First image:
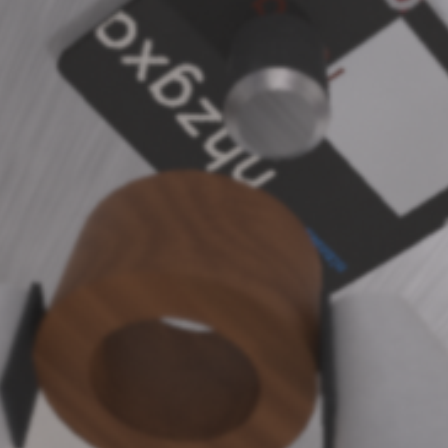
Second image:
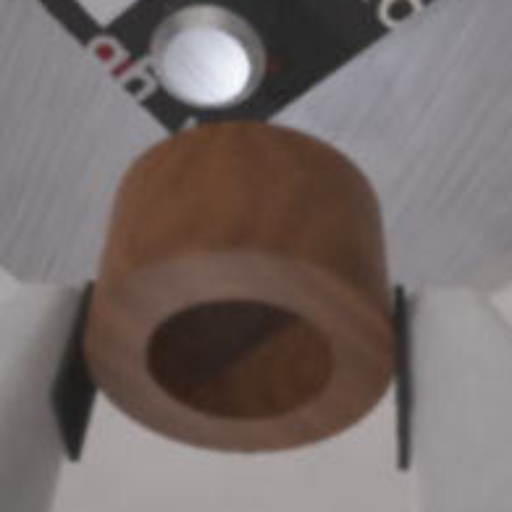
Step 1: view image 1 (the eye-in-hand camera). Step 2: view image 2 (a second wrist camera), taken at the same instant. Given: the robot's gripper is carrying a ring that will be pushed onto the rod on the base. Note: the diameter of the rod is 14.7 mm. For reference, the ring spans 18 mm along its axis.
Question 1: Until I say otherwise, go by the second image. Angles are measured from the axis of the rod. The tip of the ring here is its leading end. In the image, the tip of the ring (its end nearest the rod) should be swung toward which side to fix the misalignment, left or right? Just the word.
right
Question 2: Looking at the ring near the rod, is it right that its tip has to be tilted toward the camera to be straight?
No
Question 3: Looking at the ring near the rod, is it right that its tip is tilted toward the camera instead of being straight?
Yes
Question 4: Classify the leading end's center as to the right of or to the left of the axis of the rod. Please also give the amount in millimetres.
Right, 8.0 mm
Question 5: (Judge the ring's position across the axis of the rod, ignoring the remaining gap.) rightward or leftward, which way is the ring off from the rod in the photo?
rightward
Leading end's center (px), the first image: (197, 273)
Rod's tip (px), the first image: (276, 122)
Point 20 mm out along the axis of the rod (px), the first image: (275, 210)
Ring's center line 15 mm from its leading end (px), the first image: (177, 365)
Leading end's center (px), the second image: (246, 227)
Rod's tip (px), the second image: (205, 66)
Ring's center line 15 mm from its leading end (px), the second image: (240, 340)
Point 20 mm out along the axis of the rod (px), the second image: (181, 154)
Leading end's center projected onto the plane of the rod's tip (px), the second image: (270, 68)
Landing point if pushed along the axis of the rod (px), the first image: (215, 120)
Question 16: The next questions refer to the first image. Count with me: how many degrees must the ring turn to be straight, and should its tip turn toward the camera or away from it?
3 degrees, toward the camera.
